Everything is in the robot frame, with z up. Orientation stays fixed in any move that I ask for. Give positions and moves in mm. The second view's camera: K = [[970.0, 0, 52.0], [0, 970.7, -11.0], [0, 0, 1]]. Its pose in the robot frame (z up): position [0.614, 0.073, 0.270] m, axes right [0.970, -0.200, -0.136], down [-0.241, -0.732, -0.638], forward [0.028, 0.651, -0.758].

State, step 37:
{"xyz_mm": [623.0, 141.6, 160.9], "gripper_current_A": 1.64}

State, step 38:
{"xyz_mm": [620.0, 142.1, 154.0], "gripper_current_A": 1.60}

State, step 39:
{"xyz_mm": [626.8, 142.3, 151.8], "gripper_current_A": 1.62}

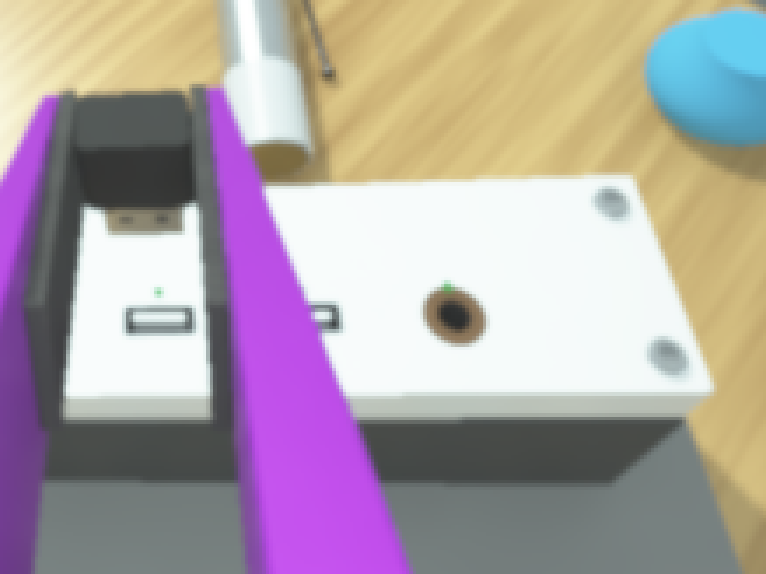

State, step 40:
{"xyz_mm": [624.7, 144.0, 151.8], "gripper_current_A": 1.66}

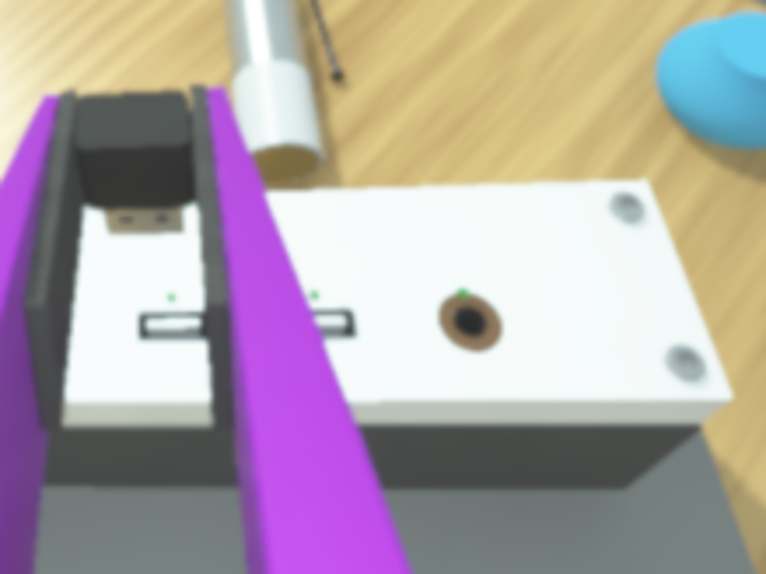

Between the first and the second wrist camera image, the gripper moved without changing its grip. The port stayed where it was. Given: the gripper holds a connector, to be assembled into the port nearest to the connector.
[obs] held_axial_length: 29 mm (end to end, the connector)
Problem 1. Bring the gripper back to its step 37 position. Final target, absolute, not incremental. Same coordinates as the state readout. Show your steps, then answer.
Now at [624.7, 144.0, 151.8]
Move by [-1.7, -2.4, 9.1]
x: 624.7 - 1.7 = 623.0
y: 144.0 - 2.4 = 141.6
z: 151.8 + 9.1 = 160.9
So: [623.0, 141.6, 160.9]
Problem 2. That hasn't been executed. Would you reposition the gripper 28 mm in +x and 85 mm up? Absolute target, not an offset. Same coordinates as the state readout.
[652.7, 144.0, 236.8]
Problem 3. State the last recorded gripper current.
1.66 A
